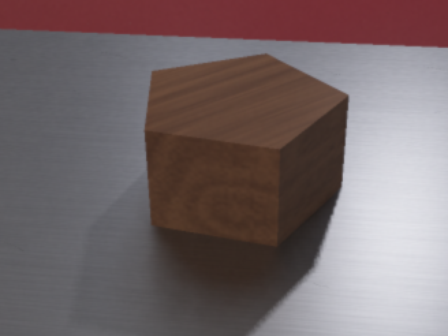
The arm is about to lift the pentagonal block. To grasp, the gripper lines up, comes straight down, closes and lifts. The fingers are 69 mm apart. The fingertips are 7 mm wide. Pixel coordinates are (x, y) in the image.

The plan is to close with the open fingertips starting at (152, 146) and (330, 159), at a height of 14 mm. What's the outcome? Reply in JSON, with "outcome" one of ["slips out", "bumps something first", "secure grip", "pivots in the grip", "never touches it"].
{"outcome": "bumps something first"}
